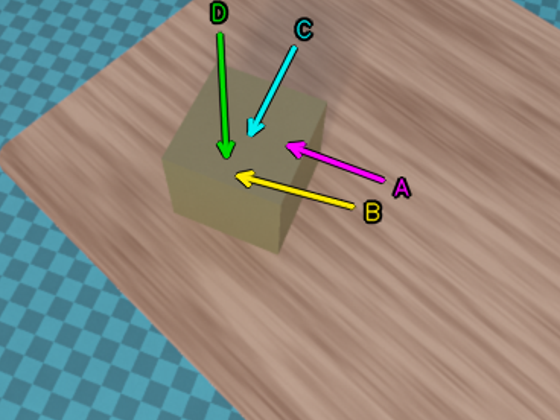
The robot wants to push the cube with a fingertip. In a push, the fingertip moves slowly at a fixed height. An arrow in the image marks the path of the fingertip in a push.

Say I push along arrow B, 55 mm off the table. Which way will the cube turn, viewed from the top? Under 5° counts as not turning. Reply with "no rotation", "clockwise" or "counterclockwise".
clockwise
